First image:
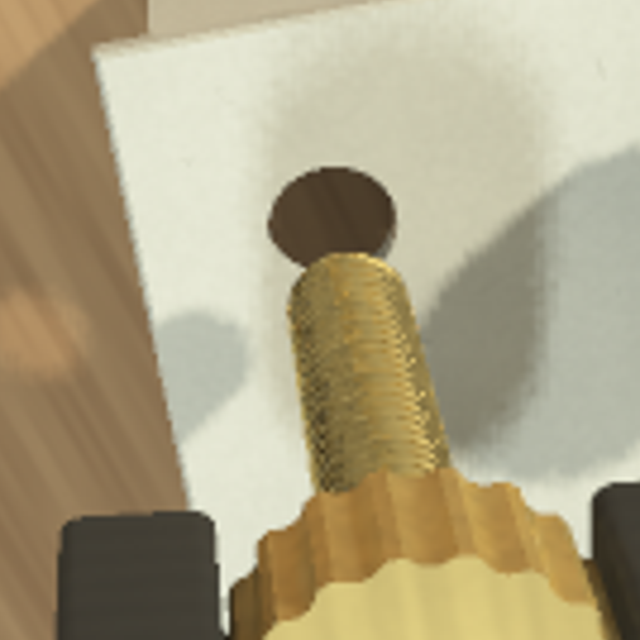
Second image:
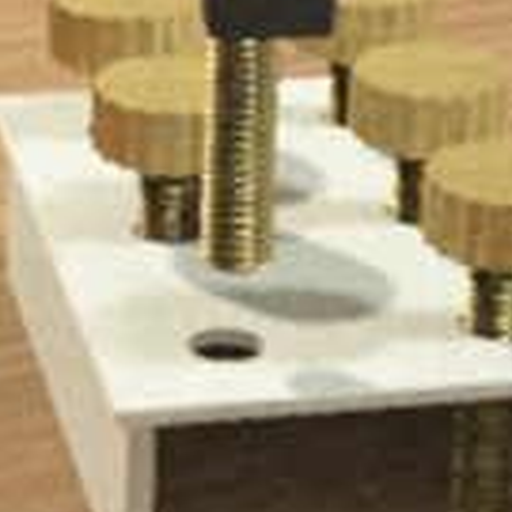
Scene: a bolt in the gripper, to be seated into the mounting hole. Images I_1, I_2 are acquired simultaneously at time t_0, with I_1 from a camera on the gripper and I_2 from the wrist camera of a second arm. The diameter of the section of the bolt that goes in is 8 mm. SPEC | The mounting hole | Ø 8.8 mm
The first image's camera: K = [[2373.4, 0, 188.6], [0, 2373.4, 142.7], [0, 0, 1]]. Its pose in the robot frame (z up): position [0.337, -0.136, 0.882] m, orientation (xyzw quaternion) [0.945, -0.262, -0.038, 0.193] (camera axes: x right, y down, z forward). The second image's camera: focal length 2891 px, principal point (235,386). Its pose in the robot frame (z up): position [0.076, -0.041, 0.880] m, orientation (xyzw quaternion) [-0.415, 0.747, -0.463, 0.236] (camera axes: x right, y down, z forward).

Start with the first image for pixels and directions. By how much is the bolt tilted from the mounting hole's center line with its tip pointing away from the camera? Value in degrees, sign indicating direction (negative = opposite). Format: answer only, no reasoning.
0
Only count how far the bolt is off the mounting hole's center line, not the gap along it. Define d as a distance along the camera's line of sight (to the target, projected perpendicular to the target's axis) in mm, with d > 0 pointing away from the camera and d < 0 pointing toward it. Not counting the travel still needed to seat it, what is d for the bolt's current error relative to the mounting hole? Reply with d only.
0.9
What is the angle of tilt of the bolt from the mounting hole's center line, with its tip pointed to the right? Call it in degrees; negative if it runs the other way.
0
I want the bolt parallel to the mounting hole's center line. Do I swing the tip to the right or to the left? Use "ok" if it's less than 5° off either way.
ok
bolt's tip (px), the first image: (347,306)
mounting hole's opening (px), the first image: (332,226)
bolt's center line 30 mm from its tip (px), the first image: (400,565)
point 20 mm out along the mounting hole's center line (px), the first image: (361,366)
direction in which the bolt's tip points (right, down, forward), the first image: [-0.03, -0.38, 0.92]
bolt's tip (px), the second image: (237,260)
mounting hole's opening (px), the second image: (226,344)
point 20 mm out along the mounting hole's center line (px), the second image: (231,178)
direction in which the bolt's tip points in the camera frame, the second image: [-0.03, 0.89, 0.46]
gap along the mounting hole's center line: 10.2 mm
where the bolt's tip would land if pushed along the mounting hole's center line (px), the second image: (234,344)
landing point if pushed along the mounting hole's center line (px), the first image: (333,237)
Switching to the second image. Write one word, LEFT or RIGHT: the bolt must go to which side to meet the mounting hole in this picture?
LEFT
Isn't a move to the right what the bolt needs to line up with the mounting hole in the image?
No
